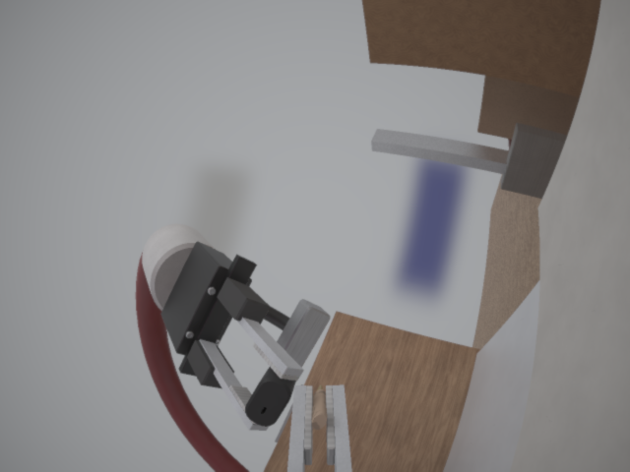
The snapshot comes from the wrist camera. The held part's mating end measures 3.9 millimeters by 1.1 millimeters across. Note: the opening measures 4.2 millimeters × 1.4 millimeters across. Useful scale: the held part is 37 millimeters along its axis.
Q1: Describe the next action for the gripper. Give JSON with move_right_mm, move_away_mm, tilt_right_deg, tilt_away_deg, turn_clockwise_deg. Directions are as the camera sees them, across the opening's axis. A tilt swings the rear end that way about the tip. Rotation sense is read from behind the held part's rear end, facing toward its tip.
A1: {"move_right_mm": -20.0, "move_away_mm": 19.4, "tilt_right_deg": -1, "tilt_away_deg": 6, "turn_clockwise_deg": 1}

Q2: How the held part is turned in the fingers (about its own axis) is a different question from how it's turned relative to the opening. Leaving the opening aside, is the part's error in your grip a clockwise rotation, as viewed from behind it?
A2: Yes

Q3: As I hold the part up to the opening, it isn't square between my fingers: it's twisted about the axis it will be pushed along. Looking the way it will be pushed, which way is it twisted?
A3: Clockwise

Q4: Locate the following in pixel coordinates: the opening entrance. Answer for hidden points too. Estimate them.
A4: x=263, y=410

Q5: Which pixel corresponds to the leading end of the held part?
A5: x=319, y=388

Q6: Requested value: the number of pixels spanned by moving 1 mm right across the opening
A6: 2.3

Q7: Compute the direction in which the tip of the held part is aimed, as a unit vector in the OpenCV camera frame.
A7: [0.01, 0.18, 0.98]

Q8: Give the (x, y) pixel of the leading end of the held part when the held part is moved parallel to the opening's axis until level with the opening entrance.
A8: x=319, y=387

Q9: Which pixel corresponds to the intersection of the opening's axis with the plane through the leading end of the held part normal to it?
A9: x=262, y=412
